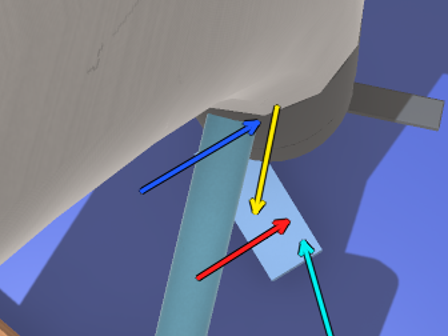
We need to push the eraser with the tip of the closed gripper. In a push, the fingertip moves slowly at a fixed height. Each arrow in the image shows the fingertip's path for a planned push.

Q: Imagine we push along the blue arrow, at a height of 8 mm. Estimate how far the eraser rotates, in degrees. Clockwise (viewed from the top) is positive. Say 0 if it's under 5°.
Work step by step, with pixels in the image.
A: The push goes from (142, 190) to (257, 122).
In the image, it goes mostly right.
The center of mass is at (259, 203).
The push's line passes above the center of mass.
Pushing right, above the center of mass, turns it clockwise.
Answer: 44
